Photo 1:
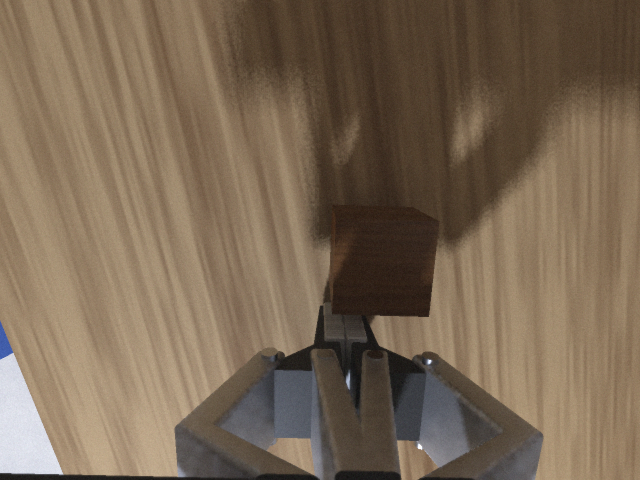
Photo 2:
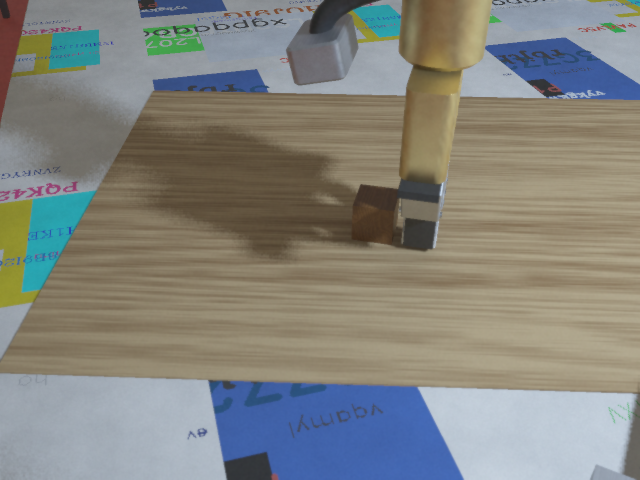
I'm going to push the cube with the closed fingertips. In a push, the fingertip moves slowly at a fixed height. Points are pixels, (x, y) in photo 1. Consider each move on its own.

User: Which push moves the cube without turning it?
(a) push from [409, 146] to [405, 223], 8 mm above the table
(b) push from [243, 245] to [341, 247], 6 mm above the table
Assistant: (b)

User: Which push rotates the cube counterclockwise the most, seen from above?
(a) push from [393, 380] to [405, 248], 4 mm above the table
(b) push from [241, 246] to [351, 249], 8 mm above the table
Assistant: (a)

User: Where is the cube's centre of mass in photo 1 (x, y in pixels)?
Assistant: [376, 255]

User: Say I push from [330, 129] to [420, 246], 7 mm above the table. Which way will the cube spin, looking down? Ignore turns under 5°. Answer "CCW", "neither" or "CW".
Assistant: CW

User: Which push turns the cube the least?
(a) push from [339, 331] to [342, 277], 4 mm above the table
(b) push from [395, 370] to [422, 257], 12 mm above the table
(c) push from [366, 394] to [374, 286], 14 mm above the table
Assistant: (c)

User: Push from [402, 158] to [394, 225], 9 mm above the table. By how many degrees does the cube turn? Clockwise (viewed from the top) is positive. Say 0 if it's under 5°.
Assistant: 7

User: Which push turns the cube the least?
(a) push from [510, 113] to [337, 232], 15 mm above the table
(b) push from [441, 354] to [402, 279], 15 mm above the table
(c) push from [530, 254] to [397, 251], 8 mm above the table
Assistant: (c)
